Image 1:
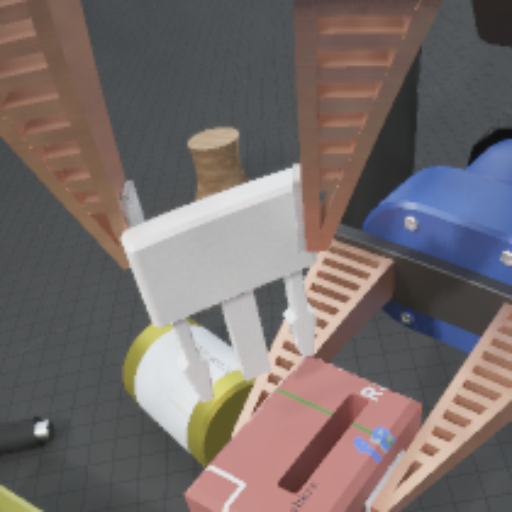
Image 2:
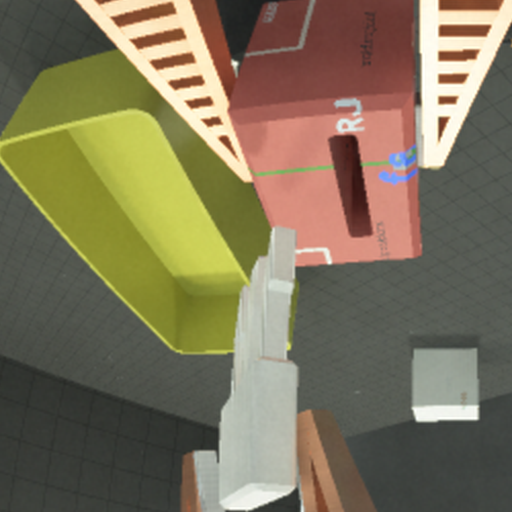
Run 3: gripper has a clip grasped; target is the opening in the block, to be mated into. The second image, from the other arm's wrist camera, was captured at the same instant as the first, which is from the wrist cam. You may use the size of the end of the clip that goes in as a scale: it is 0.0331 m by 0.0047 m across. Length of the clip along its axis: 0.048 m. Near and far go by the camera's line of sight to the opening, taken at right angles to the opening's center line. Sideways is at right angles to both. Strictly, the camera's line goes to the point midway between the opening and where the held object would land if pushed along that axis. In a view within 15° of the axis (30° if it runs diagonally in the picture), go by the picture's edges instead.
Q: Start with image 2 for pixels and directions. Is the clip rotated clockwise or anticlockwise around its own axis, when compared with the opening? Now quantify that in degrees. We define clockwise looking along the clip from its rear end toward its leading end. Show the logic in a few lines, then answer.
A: Across its leading end, its midline runs from (255, 261) to (276, 266)
Matched to the opening, that would run from (256, 264) to (276, 263)
So it's rolled about 31° clockwise
Answer: Clockwise, 31°

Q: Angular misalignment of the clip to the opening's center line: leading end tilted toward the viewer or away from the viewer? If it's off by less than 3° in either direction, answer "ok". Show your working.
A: Leading end at (266, 263)
30 mm back along its center line: (253, 404)
If it were straight, that would be at (254, 400)
The difference has a component of 4.1 px away from the viewer
At about 1.87 px/mm, that's 4.1 / 1.87 = 2.2 mm
Its rear end leans asin(2.2 / 30) = 4° that way, so its leading end points toward the viewer
Answer: Toward

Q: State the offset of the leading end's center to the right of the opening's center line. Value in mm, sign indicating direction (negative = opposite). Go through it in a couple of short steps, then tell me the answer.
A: Leading end at (266, 263), opening at (352, 191)
Gap along the axis ≈ 16.8 mm
Pushed straight in, it lands at (275, 201)
Its miss has a component of 76.0 px to the left
Scale that way ≈ 4.44 px/mm
Offset = 76.0 / 4.44 = 17.1 mm
Answer: -17.1

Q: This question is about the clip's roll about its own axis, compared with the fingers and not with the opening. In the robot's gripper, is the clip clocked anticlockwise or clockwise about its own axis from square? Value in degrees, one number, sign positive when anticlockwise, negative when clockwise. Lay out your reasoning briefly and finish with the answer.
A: Across its leading end, its midline runs from (255, 261) to (276, 266)
Square in the fingers, that would run from (257, 259) to (274, 267)
So it's rolled about 23° anticlockwise
Answer: +23
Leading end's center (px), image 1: (255, 370)
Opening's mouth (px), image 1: (324, 440)
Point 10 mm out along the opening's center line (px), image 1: (322, 414)
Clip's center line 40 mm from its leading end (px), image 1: (221, 237)
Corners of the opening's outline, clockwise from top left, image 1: (350, 392), (370, 400), (296, 495), (275, 485)
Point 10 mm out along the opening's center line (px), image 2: (350, 227)
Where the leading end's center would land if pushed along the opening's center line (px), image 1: (263, 416)

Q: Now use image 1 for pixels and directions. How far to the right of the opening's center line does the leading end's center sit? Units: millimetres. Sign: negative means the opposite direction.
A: -14.5

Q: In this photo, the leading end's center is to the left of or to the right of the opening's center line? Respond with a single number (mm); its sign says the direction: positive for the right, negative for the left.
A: -14.5
